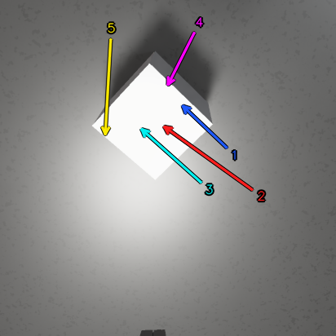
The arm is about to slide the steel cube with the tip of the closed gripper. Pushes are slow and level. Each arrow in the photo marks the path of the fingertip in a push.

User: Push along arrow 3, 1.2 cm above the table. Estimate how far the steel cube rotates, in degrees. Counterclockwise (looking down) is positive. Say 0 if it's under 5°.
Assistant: -36
